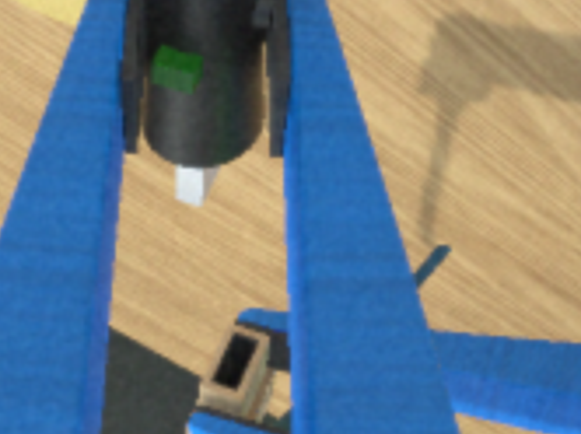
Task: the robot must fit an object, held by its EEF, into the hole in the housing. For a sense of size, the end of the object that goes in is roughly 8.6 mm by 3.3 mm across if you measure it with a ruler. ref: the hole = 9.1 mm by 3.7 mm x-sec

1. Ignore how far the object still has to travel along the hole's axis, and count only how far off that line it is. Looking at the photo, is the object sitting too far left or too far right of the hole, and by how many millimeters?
Too far left, 6.1 mm
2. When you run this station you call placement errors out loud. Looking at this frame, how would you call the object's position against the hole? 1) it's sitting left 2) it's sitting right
1
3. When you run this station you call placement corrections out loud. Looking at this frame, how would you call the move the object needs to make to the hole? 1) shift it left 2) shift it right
2
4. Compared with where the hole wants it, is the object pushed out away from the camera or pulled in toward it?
Pushed out
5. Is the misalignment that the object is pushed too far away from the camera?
Yes
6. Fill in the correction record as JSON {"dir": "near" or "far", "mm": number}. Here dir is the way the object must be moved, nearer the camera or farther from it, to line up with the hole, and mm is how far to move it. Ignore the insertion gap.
{"dir": "near", "mm": 3.9}
